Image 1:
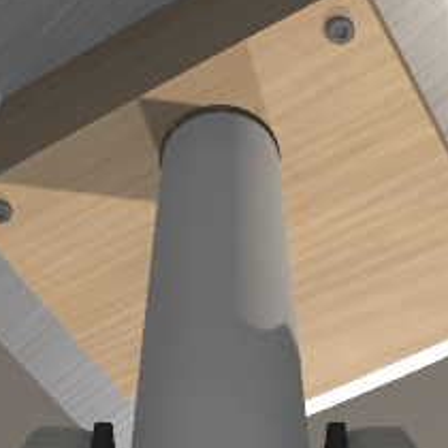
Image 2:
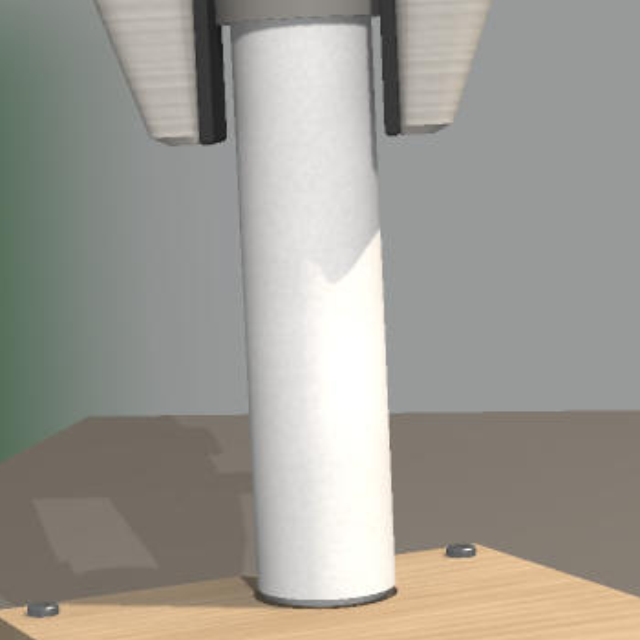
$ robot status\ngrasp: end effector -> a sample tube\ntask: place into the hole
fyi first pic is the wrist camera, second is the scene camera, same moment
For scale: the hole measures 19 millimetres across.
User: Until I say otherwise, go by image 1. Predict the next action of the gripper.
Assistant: It's lined up and straight, so slide it straight in.
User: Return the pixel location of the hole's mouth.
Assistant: (219, 159)
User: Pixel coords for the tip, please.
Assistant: (220, 161)
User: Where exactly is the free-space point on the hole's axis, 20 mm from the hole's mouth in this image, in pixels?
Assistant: (219, 231)
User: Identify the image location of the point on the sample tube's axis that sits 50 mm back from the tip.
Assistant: (220, 385)
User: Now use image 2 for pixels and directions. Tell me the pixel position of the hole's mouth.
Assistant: (325, 592)
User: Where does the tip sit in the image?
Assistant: (326, 591)
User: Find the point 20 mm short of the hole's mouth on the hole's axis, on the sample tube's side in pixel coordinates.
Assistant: (318, 442)
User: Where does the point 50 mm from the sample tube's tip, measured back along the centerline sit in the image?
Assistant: (309, 213)
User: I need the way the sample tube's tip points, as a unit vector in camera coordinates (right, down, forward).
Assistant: [0.05, 0.99, 0.09]
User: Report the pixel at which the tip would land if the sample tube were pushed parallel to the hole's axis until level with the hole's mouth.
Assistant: (326, 593)
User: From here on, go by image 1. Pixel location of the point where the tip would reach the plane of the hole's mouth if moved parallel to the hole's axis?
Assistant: (220, 160)
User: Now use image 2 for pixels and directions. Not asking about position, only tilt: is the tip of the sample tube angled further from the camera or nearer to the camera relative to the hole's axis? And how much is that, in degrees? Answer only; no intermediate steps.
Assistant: 0°
